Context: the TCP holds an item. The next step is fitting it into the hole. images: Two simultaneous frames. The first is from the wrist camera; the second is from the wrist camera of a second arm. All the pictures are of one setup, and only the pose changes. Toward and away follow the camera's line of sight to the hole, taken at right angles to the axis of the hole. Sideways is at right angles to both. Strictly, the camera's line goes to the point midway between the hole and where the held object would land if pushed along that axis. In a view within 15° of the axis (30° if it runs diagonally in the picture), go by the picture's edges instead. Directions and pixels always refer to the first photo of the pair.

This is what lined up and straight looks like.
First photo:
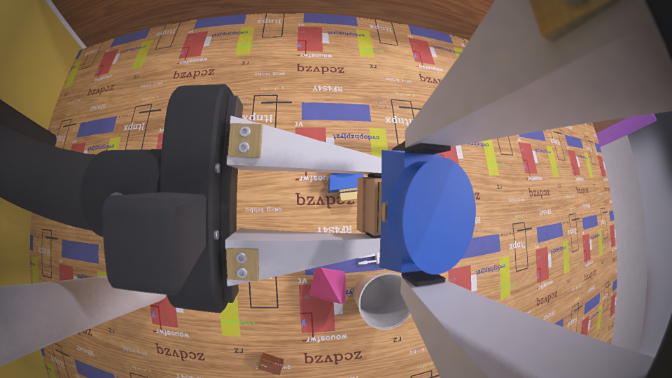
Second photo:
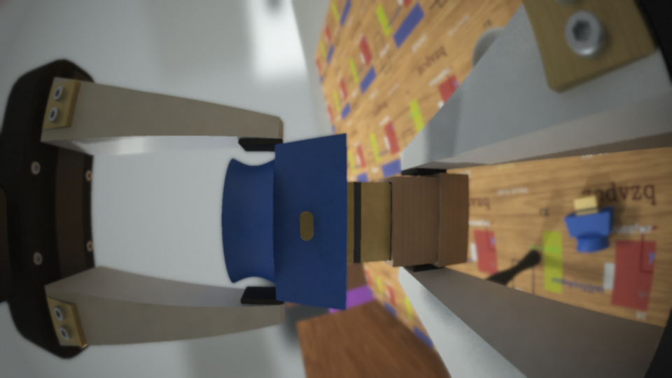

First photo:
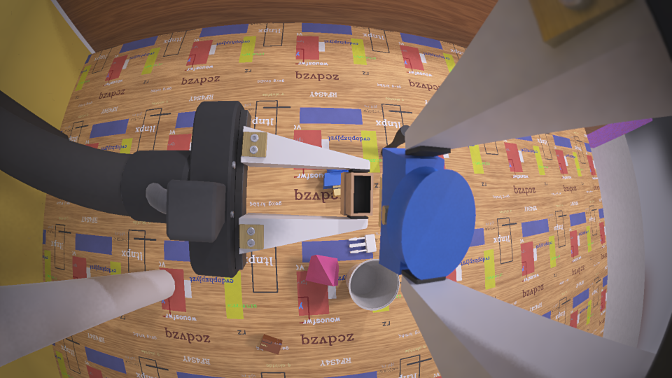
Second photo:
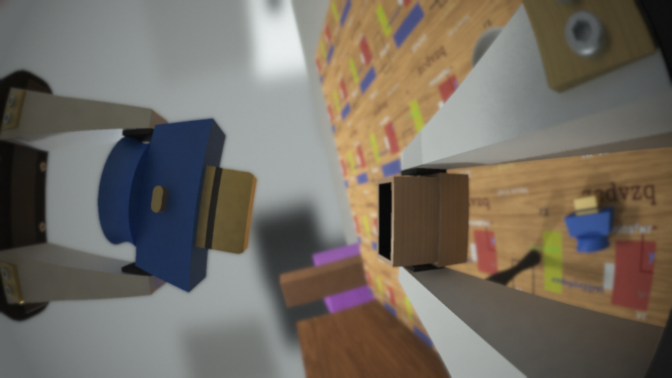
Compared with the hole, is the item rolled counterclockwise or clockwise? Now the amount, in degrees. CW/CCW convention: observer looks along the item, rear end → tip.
Counterclockwise, 2°
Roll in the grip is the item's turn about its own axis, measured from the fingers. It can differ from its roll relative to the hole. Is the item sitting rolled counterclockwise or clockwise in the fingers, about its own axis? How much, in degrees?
Counterclockwise, 2°
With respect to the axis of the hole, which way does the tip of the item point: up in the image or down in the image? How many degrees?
Up, 8°
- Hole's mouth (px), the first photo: (362, 194)
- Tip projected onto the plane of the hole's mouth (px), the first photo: (364, 198)

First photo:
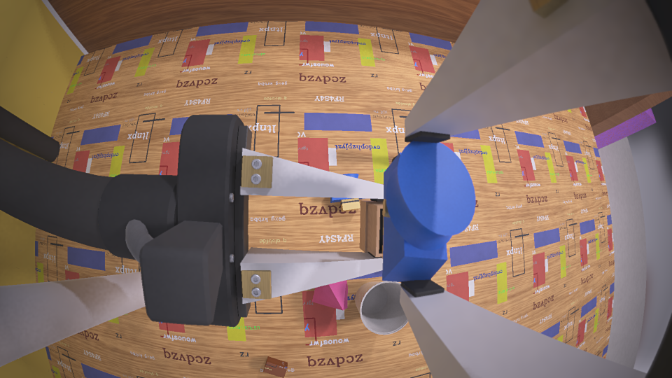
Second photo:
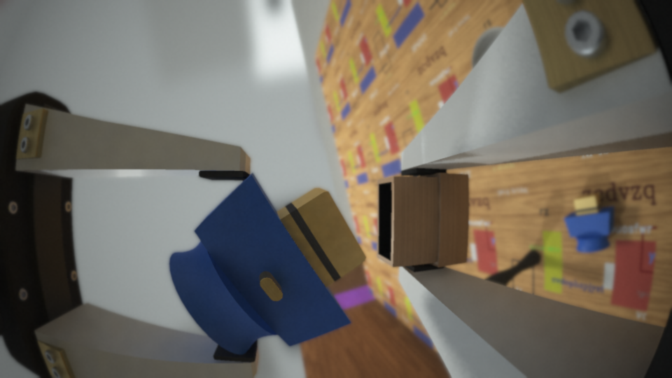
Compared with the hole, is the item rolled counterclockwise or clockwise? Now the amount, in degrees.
Clockwise, 10°
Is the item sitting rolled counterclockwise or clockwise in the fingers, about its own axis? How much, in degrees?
Clockwise, 9°
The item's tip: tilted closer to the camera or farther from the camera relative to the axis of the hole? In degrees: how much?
Farther, 16°
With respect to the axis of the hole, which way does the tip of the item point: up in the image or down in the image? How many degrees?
Down, 28°
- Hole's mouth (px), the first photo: (389, 231)
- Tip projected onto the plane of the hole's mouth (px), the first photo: (382, 231)

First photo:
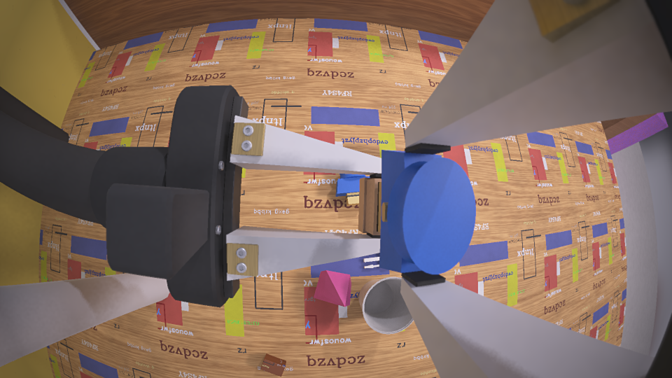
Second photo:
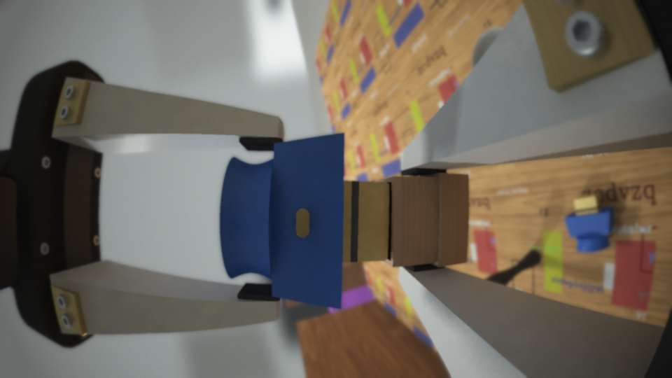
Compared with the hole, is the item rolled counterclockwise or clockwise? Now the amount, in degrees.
Counterclockwise, 1°
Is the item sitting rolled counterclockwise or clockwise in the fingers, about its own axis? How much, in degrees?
0°
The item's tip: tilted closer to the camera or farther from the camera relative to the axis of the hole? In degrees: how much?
Closer, 3°
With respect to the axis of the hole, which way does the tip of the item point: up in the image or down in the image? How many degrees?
Up, 1°
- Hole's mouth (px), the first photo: (388, 207)
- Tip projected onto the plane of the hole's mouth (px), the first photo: (388, 207)

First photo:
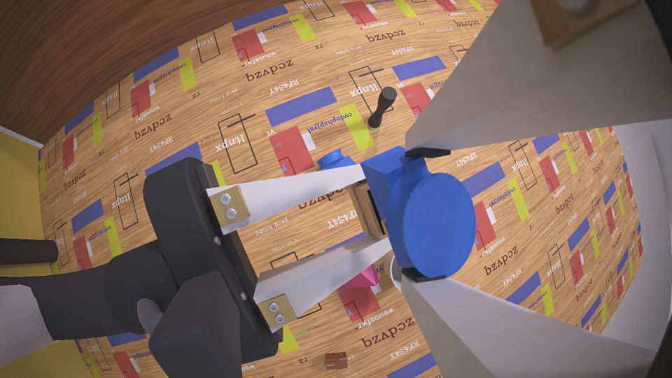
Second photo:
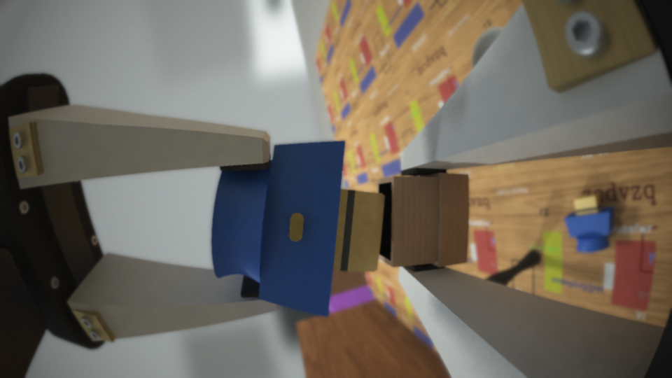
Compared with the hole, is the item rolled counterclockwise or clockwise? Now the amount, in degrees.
Counterclockwise, 3°
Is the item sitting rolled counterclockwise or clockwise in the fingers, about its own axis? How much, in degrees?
Counterclockwise, 25°
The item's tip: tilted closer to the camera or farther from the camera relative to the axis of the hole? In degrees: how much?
Closer, 3°
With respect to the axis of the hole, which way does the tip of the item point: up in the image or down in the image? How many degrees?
Up, 5°
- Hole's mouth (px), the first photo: (385, 208)
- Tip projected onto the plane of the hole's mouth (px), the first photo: (383, 201)
